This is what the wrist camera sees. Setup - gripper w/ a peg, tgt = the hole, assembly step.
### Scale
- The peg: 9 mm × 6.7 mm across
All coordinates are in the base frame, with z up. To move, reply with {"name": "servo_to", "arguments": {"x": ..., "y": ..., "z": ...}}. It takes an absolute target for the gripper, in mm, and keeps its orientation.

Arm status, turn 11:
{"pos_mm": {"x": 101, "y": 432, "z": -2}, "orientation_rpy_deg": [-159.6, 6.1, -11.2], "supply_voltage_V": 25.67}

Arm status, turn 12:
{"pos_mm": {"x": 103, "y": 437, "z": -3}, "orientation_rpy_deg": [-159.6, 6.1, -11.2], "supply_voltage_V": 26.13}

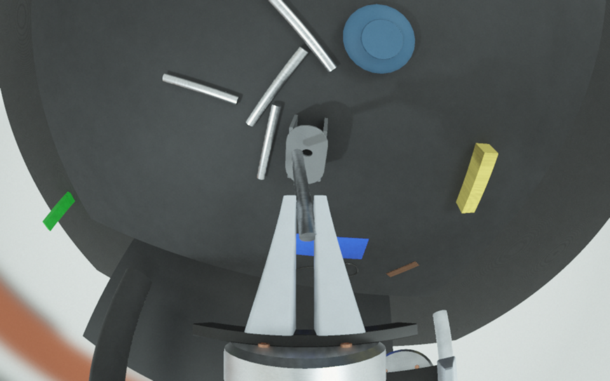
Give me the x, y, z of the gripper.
{"x": 103, "y": 437, "z": -3}
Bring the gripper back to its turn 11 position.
{"name": "servo_to", "arguments": {"x": 101, "y": 432, "z": -2}}
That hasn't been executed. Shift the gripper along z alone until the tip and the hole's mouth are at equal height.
{"name": "servo_to", "arguments": {"x": 103, "y": 437, "z": -14}}
